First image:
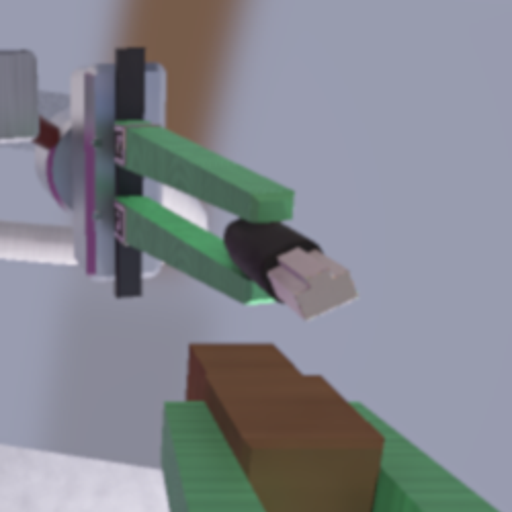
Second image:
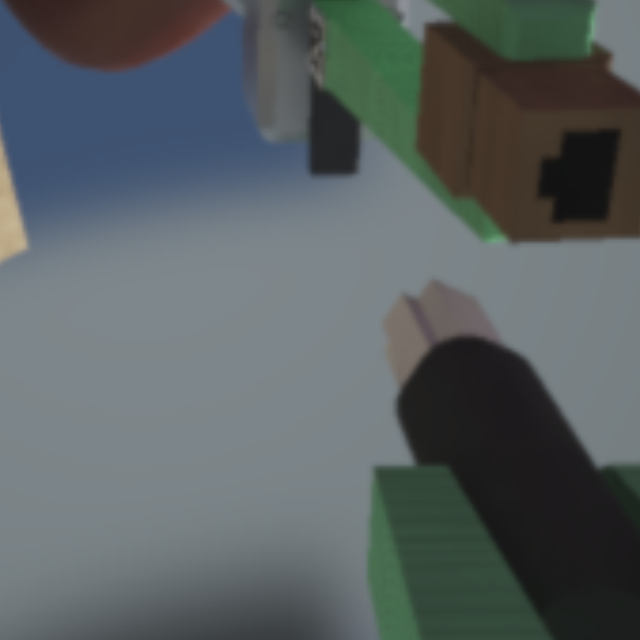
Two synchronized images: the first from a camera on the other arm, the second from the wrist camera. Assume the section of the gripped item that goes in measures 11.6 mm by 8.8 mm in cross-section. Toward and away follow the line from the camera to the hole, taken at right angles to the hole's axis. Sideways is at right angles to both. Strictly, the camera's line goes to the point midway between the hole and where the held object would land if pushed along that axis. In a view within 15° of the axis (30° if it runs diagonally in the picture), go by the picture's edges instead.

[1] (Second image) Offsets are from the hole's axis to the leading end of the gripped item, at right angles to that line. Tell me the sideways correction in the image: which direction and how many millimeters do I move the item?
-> Right, 25.9 mm

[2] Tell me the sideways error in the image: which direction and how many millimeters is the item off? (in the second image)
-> Left, 25.9 mm

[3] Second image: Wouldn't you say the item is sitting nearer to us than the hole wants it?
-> No

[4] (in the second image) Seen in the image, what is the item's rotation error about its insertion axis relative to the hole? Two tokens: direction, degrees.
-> clockwise 28
